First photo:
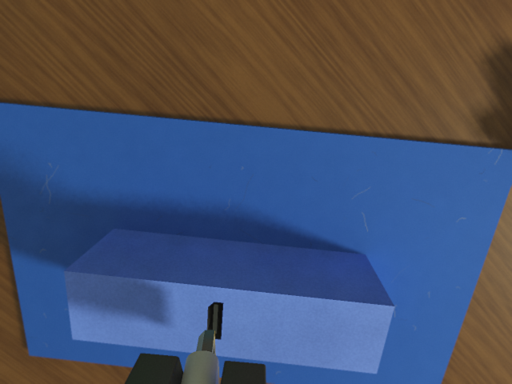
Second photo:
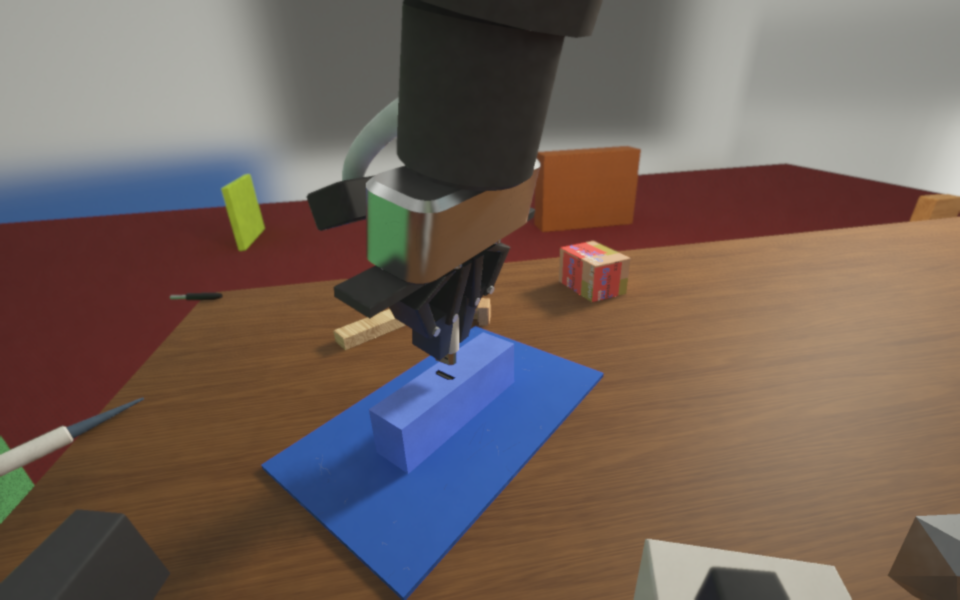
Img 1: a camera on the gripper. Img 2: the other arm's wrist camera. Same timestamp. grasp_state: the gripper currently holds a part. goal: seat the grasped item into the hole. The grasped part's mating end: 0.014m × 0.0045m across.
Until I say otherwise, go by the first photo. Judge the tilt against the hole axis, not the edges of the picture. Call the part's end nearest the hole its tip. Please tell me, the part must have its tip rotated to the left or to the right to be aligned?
To the right.
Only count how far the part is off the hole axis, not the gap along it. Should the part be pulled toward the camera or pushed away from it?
pulled
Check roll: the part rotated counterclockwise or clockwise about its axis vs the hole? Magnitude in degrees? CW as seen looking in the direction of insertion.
Counterclockwise, 5°
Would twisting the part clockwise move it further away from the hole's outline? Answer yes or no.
No
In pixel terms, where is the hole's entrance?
x=214, y=320
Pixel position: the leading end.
x=207, y=349
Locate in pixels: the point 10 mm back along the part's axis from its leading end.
x=203, y=380
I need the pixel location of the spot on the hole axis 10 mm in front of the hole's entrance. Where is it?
x=208, y=345
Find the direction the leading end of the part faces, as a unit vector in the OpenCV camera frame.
[-0.03, -0.31, 0.95]
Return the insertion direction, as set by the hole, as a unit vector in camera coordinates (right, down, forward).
[0.06, -0.30, 0.95]
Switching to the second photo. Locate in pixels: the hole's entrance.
x=444, y=375
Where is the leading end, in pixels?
x=444, y=361
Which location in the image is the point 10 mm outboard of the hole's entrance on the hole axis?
x=443, y=361
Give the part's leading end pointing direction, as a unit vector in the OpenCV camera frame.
[-0.02, 0.93, 0.38]
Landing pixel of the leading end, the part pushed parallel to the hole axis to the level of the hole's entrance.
x=445, y=376
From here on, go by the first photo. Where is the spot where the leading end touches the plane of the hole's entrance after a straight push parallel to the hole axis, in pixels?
x=214, y=323
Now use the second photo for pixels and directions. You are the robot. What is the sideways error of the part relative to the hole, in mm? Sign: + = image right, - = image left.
+1 mm
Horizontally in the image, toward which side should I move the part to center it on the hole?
The left.
